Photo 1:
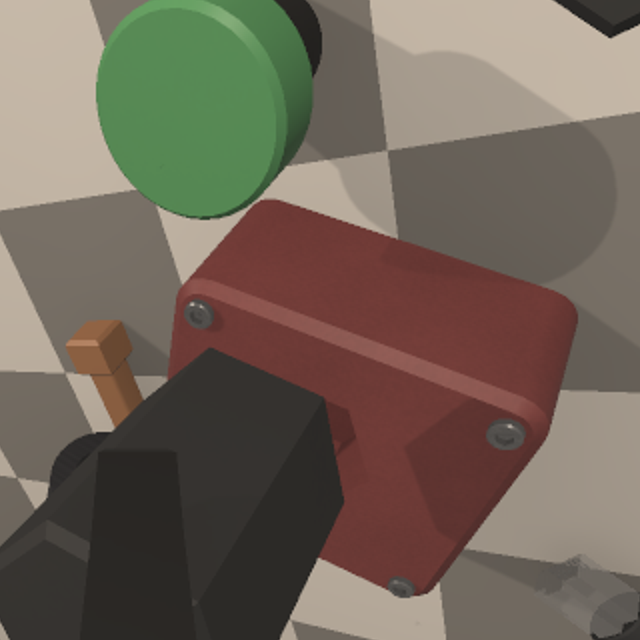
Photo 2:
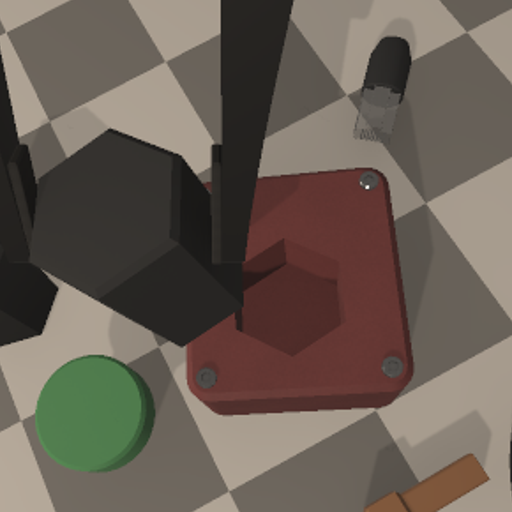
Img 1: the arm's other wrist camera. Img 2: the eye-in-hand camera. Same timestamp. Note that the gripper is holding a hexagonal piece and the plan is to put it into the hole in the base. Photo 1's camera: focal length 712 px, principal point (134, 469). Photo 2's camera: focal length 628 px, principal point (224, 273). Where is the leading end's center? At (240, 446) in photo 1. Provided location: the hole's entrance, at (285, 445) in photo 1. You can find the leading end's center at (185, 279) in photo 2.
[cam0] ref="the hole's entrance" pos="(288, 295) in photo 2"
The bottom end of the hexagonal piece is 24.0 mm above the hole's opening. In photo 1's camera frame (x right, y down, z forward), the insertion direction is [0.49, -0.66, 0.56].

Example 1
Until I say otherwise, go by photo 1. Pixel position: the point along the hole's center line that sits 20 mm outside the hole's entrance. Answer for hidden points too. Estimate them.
(240, 522)

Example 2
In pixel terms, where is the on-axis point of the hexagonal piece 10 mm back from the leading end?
(212, 486)

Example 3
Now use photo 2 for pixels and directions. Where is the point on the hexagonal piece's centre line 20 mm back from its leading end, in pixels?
(148, 247)

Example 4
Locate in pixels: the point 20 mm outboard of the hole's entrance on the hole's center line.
(284, 268)

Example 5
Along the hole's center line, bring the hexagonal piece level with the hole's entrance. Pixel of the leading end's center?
(202, 309)

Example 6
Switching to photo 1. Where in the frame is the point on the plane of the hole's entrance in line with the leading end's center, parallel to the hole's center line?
(302, 349)

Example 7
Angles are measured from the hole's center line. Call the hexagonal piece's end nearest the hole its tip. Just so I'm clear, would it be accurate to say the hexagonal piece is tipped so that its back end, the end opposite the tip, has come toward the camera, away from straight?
Yes

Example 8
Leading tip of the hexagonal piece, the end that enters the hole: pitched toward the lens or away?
Away

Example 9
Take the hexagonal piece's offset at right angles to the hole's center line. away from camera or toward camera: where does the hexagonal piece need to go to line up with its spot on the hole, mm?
away from camera, 21.5 mm

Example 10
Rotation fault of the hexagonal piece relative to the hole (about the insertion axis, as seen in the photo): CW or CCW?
CW

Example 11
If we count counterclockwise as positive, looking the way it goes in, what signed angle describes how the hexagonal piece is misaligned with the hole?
-2.0°
